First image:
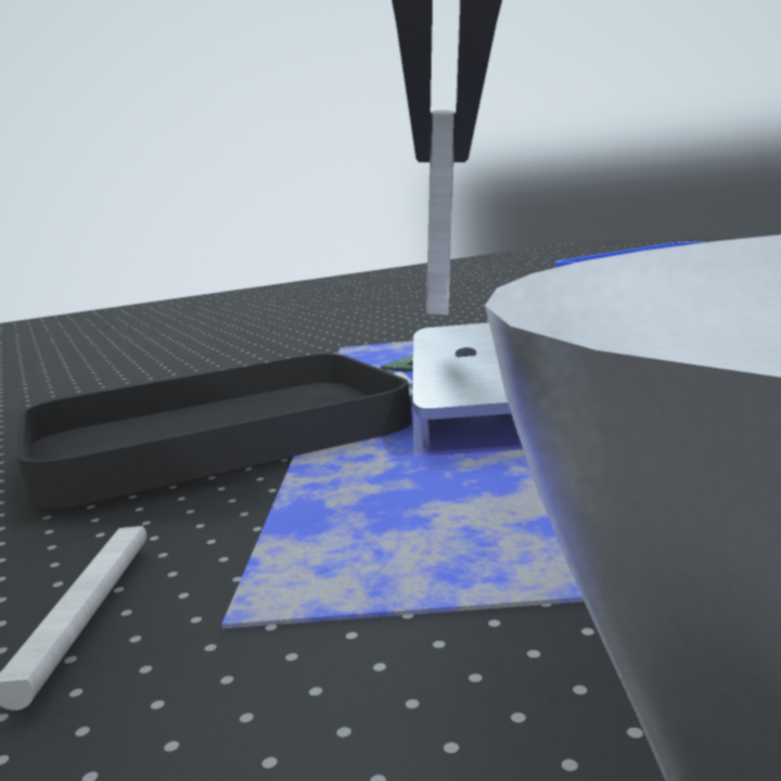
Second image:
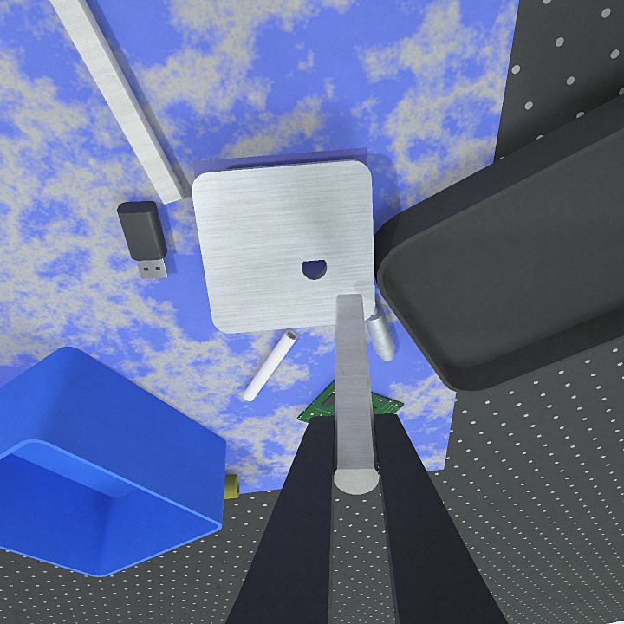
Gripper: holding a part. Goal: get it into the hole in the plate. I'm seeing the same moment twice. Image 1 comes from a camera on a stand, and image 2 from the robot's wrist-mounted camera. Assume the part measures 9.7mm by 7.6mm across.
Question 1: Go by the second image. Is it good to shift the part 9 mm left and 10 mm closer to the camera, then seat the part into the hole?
Not yet. Tilt the part's tail end 7° right and 4° closer to the camera, pivoting on its tip. Then make that move, and guide it straight in.
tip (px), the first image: x=437, y=311
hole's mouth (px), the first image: x=465, y=353
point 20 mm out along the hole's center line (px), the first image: x=463, y=314
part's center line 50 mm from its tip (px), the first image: x=440, y=199
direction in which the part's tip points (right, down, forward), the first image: [0.01, 0.87, 0.48]
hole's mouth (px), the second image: x=314, y=267
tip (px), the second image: x=349, y=300
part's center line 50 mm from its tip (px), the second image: x=352, y=383
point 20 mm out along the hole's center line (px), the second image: x=317, y=284
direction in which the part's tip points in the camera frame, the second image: [0.05, -0.47, 0.88]
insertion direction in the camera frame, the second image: [-0.05, -0.38, 0.92]
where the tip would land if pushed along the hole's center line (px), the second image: x=343, y=284
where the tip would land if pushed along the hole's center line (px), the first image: x=440, y=345
